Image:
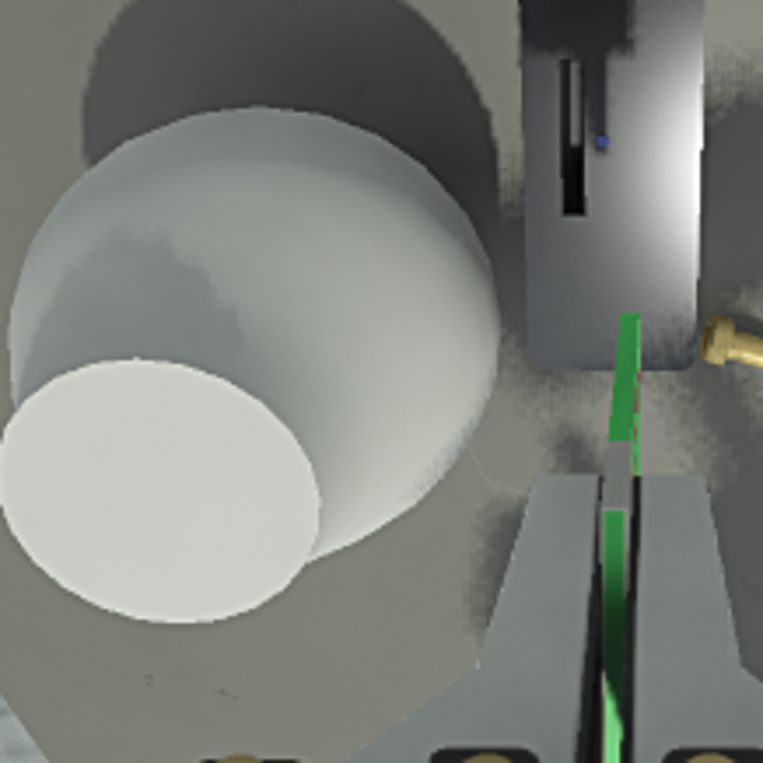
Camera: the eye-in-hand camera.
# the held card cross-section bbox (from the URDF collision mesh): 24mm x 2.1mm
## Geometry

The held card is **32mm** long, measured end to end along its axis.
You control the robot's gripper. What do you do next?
Swing the held card's back end 7.0° farther from the camera, pivoting on its leading end. Shift the held card 12.0 mm left and 11.6 mm closer to the camera. Then push it straight in.

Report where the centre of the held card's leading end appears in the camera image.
(631, 413)

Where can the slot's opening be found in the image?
(572, 140)

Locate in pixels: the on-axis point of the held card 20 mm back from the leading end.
(622, 539)

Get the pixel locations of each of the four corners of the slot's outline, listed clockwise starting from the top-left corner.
(561, 62), (582, 62), (583, 214), (563, 214)

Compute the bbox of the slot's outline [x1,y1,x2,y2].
[561, 62, 583, 214]

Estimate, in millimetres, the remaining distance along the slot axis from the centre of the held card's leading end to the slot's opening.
44.3 mm

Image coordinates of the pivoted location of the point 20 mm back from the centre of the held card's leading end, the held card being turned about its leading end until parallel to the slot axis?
(623, 562)

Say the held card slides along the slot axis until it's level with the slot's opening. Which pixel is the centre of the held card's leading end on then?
(641, 218)
